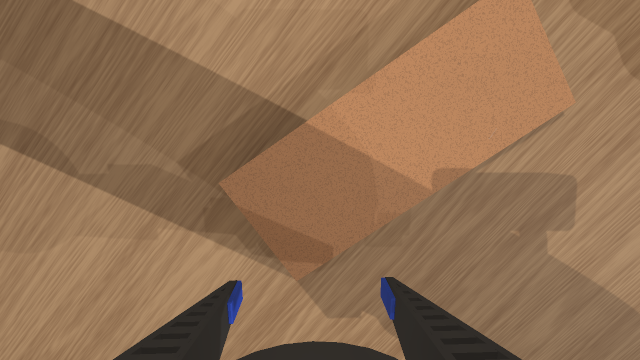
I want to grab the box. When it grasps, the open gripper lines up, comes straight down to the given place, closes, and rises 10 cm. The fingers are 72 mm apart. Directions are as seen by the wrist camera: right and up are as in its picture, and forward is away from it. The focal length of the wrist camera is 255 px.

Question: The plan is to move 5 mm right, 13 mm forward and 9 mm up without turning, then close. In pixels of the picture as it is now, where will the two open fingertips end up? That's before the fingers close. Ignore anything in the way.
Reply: [258, 264] and [384, 261]

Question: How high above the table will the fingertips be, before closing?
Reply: 29 mm

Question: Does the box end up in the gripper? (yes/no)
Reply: no
